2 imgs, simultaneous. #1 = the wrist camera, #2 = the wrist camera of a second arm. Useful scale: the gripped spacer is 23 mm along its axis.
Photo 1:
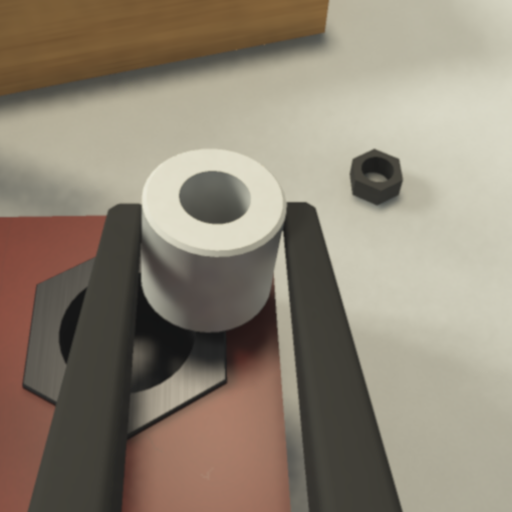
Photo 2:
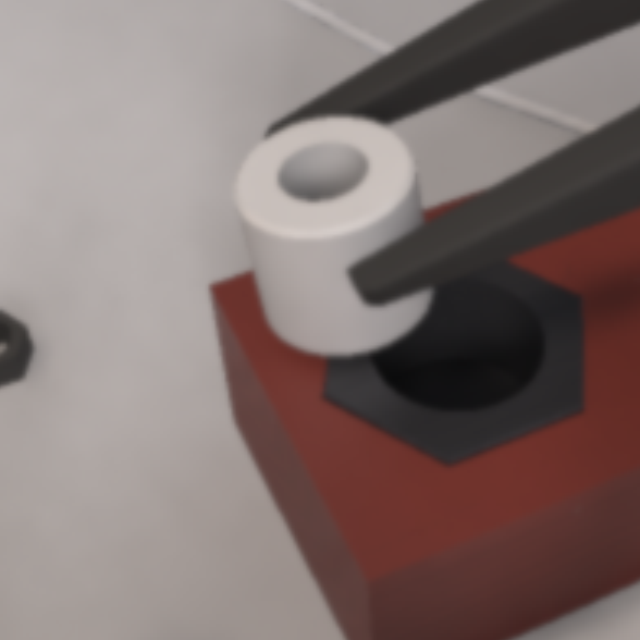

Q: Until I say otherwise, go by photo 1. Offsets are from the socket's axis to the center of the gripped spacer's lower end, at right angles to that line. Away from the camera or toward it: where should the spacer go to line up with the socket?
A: Toward it
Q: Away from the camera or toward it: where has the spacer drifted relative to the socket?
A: Away from it
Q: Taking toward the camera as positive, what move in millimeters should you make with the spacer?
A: 8.9 mm
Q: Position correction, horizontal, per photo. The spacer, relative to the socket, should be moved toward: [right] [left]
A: Left
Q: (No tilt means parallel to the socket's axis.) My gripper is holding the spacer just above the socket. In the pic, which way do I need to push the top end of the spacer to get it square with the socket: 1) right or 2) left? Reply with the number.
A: 2
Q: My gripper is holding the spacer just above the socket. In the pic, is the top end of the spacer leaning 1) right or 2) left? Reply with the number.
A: 1
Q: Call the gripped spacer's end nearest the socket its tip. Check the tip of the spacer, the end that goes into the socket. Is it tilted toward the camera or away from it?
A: Toward the camera
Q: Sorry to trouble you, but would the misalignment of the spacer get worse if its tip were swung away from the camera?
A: No
